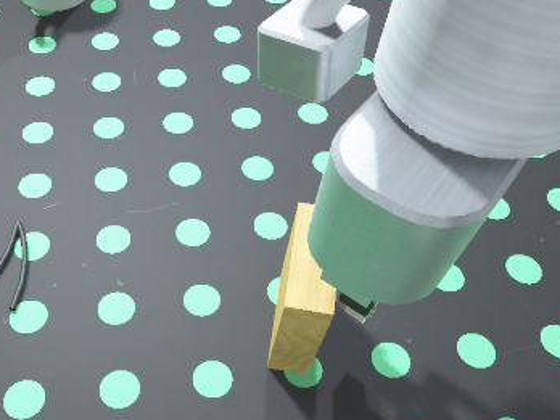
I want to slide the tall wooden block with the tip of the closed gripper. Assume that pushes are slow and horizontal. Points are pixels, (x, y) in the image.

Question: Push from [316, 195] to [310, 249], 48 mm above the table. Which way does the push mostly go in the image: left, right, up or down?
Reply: down

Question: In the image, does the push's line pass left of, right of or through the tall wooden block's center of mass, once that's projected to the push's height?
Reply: Through it

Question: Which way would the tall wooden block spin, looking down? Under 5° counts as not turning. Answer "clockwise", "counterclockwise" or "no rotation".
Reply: no rotation
